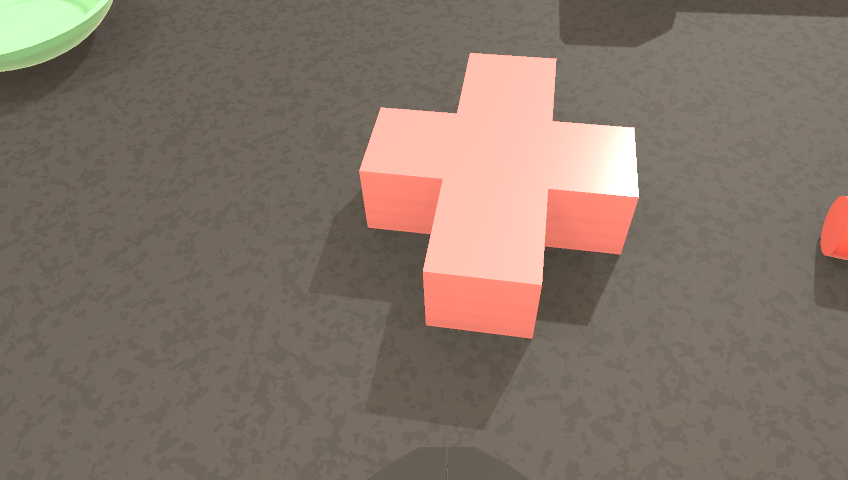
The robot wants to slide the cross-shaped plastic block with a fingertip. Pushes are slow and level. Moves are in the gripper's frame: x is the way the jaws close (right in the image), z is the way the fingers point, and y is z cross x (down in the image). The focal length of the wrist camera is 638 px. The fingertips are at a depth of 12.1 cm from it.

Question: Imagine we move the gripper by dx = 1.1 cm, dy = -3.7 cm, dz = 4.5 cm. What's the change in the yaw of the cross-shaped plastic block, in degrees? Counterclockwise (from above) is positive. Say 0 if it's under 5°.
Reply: 0

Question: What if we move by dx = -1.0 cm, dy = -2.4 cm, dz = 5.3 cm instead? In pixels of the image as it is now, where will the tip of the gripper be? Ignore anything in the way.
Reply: [407, 272]

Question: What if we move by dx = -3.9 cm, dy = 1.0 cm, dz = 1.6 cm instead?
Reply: [270, 462]

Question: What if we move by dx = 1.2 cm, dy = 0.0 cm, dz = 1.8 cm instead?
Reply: [503, 413]
